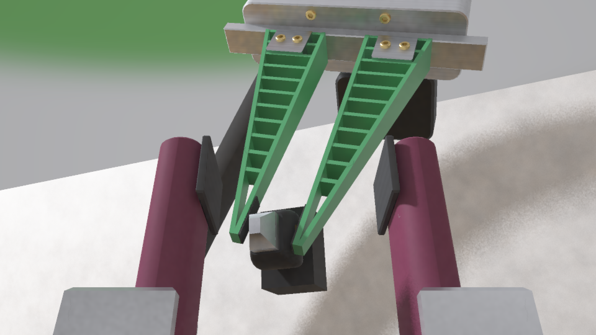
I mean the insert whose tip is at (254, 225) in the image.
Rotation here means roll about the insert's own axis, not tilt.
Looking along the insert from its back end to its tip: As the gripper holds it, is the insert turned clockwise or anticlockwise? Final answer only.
Clockwise
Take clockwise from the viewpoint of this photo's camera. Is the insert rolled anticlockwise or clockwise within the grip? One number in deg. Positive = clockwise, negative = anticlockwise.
-15.7
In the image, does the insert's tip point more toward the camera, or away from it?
Toward
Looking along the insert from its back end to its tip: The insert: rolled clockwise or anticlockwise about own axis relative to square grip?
Clockwise
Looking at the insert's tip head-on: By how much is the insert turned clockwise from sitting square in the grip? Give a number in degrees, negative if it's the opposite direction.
-15.7
